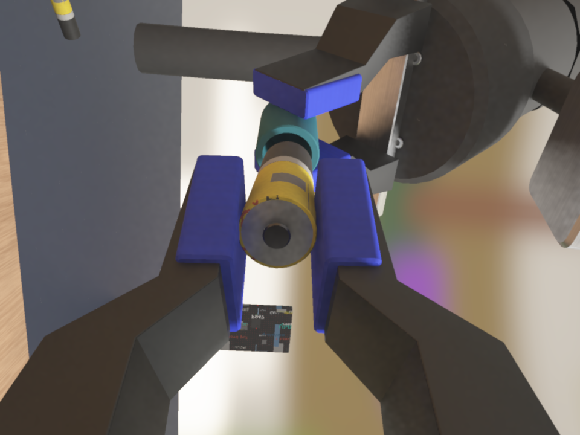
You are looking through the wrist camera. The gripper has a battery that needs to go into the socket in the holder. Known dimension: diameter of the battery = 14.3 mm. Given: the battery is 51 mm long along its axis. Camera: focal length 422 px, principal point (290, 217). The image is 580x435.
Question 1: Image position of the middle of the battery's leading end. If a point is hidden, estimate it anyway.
(287, 165)
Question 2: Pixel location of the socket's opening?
(287, 155)
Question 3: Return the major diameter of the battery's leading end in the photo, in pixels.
49
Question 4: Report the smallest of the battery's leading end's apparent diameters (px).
48
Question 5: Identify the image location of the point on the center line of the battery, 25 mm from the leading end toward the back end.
(283, 191)
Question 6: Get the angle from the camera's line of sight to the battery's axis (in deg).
14.1
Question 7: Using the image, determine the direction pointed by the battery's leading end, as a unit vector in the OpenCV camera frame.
[0.03, -0.36, 0.93]
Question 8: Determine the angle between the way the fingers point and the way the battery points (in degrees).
27.9
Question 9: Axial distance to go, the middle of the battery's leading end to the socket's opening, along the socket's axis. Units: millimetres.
6.2 mm
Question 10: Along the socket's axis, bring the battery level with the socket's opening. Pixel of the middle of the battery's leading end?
(287, 155)
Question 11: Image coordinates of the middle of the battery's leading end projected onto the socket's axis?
(286, 165)
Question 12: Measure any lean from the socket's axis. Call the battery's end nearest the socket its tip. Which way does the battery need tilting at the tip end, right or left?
Left
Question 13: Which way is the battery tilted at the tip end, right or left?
Right
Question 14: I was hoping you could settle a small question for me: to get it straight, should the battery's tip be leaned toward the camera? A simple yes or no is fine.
Yes
